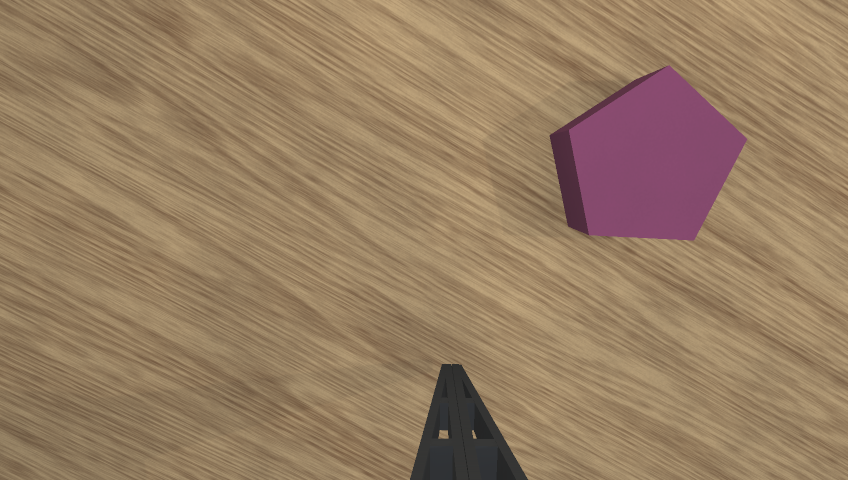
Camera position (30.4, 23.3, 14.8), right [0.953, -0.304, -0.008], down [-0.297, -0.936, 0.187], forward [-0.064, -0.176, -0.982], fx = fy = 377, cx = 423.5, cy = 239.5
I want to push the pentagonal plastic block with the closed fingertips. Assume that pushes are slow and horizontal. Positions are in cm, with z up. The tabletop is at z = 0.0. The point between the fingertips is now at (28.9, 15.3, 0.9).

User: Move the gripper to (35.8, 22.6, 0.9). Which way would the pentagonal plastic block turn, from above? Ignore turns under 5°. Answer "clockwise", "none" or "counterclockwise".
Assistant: clockwise

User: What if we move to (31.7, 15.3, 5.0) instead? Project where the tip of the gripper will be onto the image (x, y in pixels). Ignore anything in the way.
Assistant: (550, 418)
